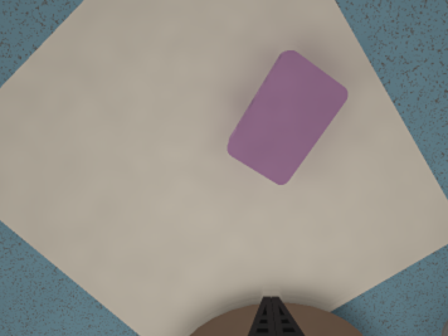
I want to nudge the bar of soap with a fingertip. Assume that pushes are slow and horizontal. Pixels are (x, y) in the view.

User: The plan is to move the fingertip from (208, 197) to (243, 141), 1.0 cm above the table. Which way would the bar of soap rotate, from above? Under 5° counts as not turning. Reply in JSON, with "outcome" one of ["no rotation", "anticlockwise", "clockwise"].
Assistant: {"outcome": "clockwise"}
